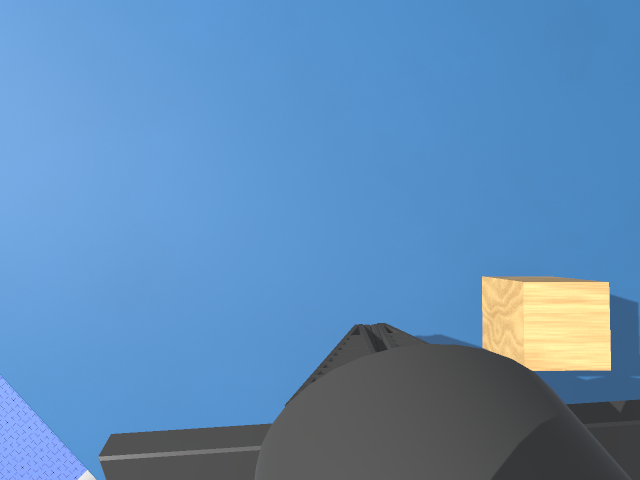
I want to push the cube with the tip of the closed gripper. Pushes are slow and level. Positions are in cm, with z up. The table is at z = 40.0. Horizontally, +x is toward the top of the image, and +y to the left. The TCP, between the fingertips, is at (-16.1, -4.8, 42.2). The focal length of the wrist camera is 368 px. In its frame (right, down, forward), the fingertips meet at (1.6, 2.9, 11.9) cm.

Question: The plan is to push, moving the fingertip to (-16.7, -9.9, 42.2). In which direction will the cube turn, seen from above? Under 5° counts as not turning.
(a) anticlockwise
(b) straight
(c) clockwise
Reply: a

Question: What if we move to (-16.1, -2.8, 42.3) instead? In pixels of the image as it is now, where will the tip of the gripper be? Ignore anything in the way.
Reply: (306, 330)

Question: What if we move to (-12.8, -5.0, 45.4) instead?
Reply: (398, 220)

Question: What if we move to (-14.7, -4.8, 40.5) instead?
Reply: (362, 282)

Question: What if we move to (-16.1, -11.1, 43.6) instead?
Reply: (591, 339)
